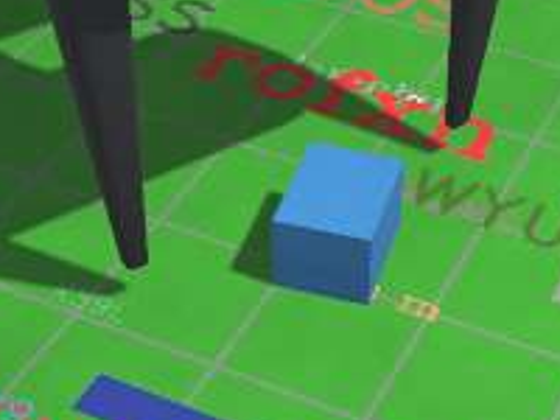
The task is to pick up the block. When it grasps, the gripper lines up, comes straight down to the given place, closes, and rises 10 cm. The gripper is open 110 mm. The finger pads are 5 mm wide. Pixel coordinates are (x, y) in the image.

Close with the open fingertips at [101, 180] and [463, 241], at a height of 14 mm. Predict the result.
It's held firmly, and lifts cleanly.
